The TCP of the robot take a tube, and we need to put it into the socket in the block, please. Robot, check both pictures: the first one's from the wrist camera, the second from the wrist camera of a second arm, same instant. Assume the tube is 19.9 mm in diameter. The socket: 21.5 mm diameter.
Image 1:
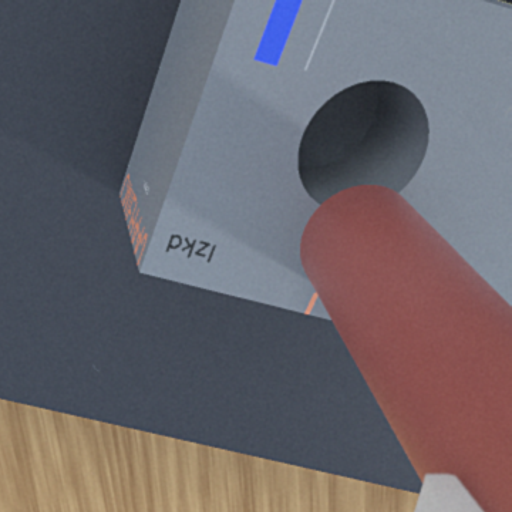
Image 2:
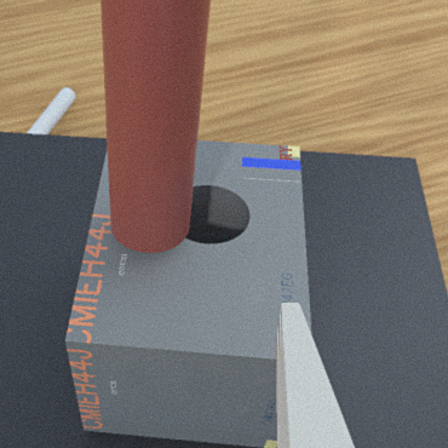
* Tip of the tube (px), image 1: [357, 241]
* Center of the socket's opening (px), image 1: [362, 149]
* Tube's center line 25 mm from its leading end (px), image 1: [397, 295]
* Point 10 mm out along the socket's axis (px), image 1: [381, 166]
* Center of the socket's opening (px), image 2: [208, 213]
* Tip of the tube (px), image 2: [150, 224]
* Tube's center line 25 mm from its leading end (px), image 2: [152, 140]
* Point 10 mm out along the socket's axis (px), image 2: [211, 183]
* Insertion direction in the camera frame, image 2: [0.00, 0.57, 0.82]
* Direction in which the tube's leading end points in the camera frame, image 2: [-0.01, 0.61, 0.79]
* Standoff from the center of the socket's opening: 0.0007 m
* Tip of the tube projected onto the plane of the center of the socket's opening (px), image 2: [150, 226]
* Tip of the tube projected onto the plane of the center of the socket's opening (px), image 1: [356, 240]
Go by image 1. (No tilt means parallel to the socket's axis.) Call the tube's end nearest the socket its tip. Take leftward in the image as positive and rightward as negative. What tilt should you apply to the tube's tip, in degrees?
3°
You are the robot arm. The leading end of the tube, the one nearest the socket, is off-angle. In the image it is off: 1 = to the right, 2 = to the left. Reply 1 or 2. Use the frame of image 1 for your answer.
1
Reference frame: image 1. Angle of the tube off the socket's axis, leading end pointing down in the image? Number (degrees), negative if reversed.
1
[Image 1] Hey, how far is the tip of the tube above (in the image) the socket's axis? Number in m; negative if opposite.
-0.0157
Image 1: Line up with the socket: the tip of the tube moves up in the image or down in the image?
Up
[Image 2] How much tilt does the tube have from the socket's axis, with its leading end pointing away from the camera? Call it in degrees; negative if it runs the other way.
-3
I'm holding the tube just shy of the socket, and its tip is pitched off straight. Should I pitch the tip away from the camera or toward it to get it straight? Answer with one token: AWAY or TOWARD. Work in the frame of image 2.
AWAY
